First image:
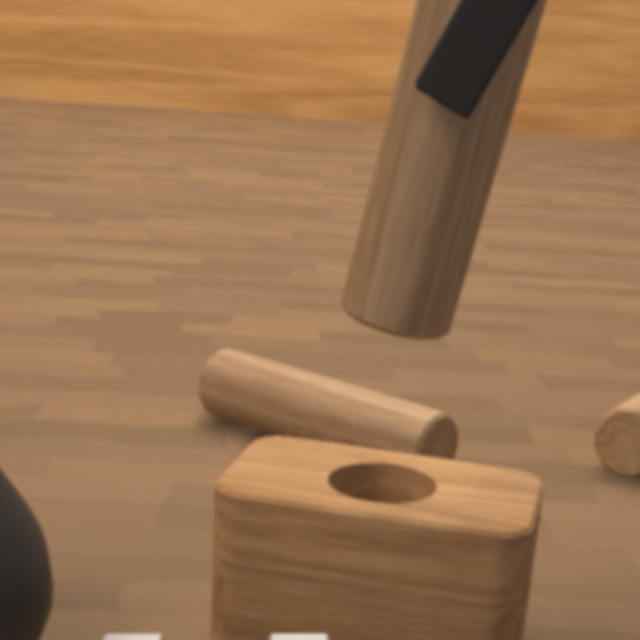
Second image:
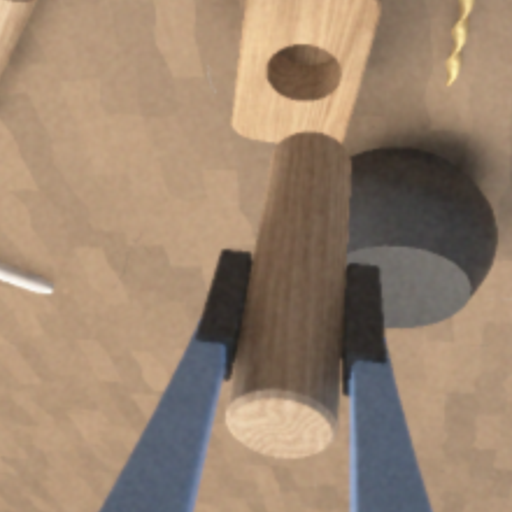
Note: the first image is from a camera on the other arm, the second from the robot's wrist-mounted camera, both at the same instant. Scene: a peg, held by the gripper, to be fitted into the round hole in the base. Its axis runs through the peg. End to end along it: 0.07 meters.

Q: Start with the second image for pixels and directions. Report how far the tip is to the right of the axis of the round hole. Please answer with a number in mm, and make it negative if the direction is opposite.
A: 4.1
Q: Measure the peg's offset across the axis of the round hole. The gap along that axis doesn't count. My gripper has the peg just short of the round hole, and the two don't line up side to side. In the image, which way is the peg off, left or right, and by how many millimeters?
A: Right, 4.1 mm
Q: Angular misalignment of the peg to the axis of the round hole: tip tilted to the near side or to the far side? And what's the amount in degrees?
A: far side, 10°
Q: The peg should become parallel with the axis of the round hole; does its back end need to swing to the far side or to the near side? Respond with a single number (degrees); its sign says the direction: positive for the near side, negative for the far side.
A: -10
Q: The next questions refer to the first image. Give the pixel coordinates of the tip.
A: (393, 321)
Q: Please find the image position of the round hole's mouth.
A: (382, 482)
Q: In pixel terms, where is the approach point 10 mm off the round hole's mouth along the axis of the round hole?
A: (387, 426)
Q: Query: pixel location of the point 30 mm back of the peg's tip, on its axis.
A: (446, 129)
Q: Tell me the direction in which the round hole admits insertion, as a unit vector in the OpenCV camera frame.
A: [-0.07, 0.91, 0.41]
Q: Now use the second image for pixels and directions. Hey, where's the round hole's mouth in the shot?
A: (303, 73)
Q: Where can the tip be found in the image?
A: (310, 161)
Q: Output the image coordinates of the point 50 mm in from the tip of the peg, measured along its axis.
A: (291, 332)
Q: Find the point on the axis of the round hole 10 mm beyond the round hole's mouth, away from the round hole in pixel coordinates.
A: (300, 101)
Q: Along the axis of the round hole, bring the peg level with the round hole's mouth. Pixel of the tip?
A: (319, 75)
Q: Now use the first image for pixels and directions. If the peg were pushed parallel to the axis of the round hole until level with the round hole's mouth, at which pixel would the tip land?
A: (379, 491)
